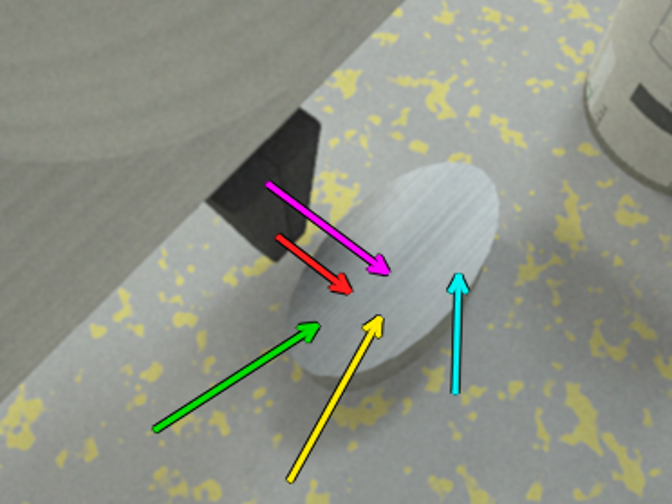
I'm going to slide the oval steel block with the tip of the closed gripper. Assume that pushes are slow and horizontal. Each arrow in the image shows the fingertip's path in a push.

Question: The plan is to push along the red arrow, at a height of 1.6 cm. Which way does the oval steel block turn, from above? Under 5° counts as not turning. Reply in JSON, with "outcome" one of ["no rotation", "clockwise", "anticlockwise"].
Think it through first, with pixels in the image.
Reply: The push goes from (278, 237) to (348, 290).
In the image, it goes mostly right.
The center of mass is at (397, 278).
The push's line passes below the center of mass.
Pushing right, below the center of mass, turns it counterclockwise.
Answer: {"outcome": "anticlockwise"}
